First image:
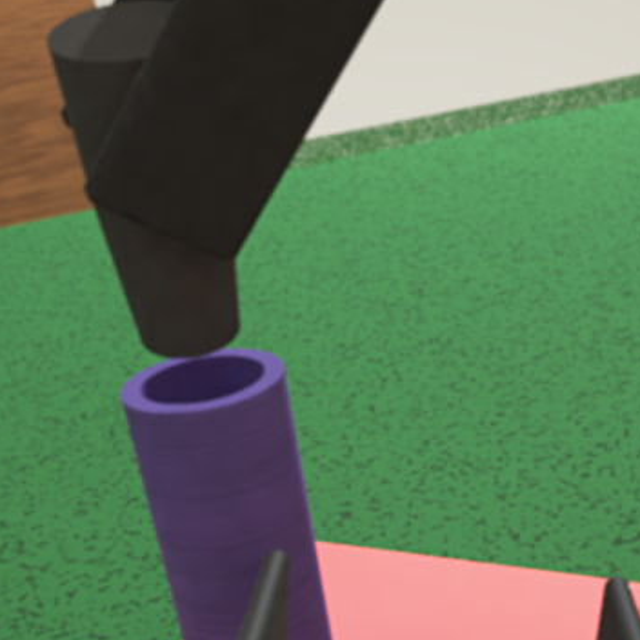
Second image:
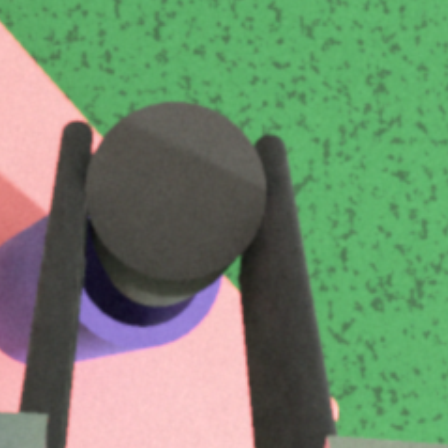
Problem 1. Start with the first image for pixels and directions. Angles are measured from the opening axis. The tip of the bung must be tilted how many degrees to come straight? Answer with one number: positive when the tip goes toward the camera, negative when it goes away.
+15°
